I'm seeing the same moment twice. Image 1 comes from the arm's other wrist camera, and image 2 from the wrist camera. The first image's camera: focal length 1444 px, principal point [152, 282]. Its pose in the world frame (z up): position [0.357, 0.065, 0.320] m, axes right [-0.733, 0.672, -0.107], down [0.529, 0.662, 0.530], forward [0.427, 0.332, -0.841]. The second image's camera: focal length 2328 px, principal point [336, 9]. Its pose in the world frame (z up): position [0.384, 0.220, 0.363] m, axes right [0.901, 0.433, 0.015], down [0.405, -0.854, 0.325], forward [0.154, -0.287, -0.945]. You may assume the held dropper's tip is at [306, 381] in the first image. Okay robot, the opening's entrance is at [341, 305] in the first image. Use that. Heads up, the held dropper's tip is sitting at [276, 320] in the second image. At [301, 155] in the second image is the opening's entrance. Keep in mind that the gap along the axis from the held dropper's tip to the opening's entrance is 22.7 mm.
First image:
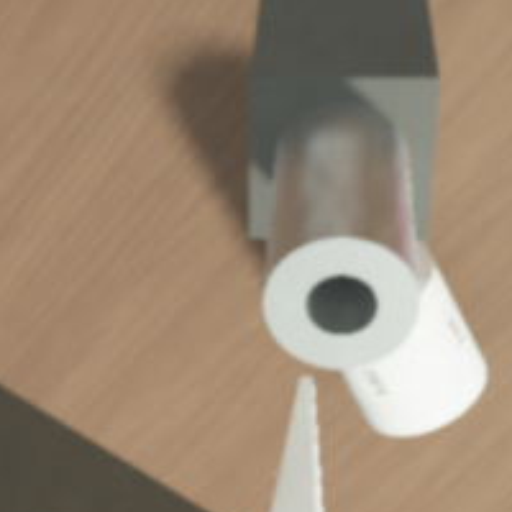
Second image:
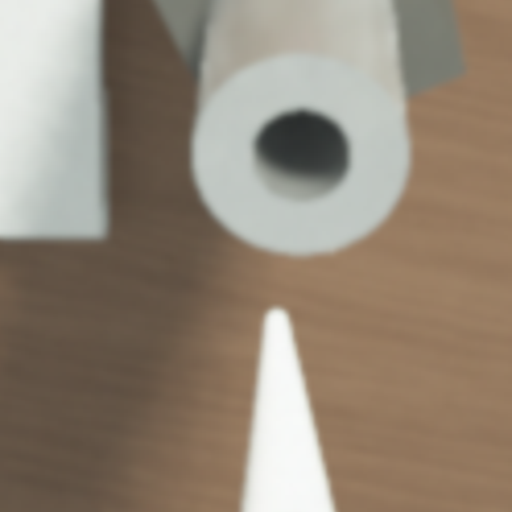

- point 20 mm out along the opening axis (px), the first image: [342, 398]
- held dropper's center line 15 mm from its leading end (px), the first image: [299, 468]
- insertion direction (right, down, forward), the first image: [0.11, -0.53, 0.84]
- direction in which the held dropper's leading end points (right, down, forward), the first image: [0.13, -0.55, 0.82]
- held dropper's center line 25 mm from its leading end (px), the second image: [284, 476]
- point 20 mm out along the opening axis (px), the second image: [301, 246]
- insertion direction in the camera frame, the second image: [-0.02, -0.33, 0.95]
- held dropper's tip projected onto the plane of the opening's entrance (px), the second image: [278, 210]
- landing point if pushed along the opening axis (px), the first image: [309, 276]
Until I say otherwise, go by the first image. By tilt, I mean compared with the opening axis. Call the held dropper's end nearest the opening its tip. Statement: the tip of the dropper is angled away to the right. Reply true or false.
true
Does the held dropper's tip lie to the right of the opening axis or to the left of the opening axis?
left
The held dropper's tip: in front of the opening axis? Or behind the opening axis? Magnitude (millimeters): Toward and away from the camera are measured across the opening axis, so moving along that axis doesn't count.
in front, 4 mm
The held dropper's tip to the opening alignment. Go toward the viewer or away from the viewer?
away
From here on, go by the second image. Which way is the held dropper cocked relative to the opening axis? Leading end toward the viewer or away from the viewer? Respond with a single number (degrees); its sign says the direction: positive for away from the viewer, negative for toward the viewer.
-1
